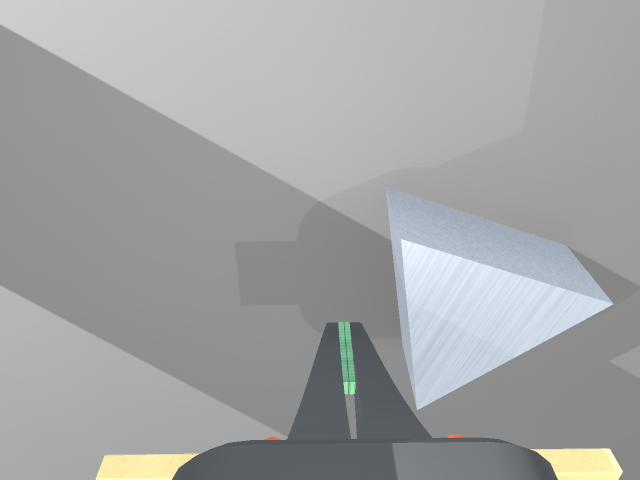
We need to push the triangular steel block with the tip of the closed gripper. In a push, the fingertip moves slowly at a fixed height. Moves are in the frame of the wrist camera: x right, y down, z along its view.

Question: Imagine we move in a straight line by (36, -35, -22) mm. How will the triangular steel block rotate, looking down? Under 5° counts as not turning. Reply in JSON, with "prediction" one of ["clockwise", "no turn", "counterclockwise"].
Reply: {"prediction": "clockwise"}

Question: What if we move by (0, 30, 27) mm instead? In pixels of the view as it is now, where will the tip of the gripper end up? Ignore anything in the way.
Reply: (339, 397)
